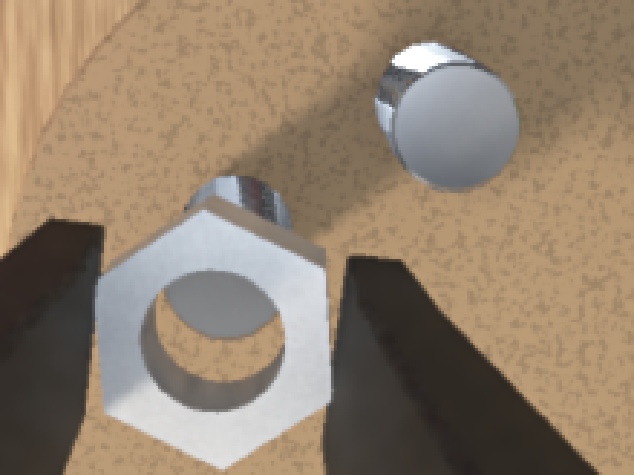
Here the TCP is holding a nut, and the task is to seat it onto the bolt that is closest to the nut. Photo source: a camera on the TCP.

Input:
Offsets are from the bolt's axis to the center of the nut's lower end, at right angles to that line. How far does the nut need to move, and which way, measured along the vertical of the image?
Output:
4 mm toward the top
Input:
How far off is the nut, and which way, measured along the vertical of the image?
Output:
4 mm toward the bottom
